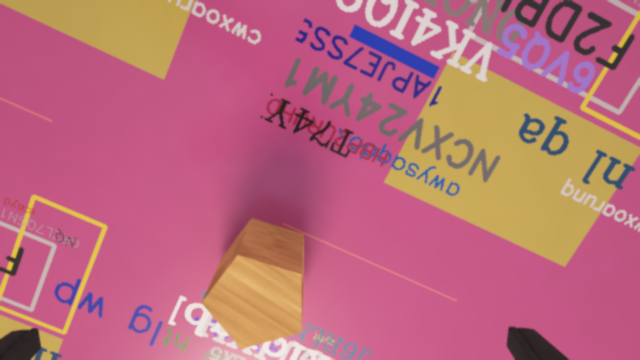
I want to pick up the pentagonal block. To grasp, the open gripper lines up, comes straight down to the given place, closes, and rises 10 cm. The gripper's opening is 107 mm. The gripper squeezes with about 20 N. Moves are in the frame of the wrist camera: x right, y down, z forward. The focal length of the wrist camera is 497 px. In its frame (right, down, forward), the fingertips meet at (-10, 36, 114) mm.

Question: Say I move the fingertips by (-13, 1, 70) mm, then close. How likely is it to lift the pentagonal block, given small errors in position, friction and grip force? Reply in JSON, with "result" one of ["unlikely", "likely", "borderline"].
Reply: {"result": "likely"}

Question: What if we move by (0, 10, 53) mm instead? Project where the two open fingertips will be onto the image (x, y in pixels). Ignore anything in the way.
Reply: (129, 318) and (447, 317)

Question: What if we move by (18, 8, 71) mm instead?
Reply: (196, 298) and (482, 297)

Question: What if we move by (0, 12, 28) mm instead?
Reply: (95, 347) and (470, 346)

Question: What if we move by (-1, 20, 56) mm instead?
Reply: (129, 345) and (442, 343)
